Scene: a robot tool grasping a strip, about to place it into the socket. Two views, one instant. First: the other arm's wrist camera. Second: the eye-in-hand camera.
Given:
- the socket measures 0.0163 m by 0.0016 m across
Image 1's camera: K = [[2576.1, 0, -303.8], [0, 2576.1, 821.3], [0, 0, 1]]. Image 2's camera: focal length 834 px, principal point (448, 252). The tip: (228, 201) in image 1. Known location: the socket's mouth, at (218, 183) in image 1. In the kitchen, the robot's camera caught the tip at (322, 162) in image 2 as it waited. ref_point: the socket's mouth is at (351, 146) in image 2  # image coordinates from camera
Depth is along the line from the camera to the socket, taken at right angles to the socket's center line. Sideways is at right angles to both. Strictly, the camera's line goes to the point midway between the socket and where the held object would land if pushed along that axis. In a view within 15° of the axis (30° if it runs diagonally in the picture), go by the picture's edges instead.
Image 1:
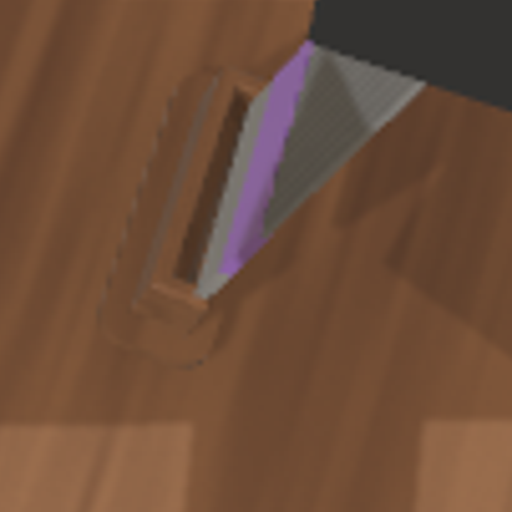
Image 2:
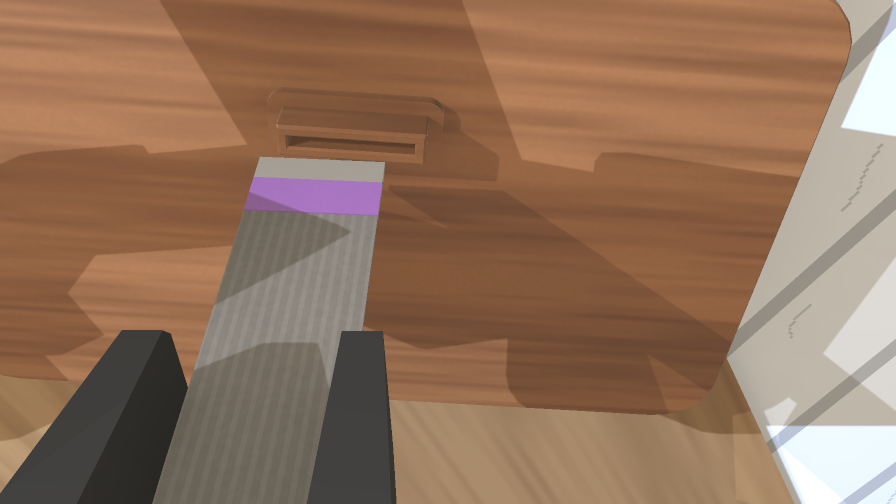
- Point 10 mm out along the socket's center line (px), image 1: (270, 113)
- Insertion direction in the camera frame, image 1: [-0.16, 0.24, 0.96]
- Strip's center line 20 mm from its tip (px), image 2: (297, 276)
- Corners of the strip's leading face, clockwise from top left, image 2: (260, 156), (384, 162), (385, 168), (260, 162)
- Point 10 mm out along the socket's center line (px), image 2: (342, 192)
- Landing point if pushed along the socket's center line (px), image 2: (326, 147)
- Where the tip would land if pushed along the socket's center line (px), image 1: (211, 223)

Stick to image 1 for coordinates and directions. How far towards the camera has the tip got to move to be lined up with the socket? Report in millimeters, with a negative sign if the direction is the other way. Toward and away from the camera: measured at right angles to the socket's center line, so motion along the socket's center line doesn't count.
-3.0

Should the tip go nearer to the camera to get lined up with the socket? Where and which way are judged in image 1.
No

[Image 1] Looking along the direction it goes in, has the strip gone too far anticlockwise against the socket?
Yes

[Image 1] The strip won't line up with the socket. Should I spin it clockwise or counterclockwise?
Spin it 2° clockwise.

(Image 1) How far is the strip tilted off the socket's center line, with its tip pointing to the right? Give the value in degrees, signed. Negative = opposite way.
-4

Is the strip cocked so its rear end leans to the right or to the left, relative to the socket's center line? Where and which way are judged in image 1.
Right

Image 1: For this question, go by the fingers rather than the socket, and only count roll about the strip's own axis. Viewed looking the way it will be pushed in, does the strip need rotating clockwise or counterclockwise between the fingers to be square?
counterclockwise

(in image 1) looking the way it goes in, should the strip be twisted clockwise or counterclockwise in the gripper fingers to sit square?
counterclockwise

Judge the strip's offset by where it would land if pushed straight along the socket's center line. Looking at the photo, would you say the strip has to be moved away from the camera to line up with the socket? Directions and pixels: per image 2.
No

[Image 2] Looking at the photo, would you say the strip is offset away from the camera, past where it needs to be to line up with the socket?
Yes
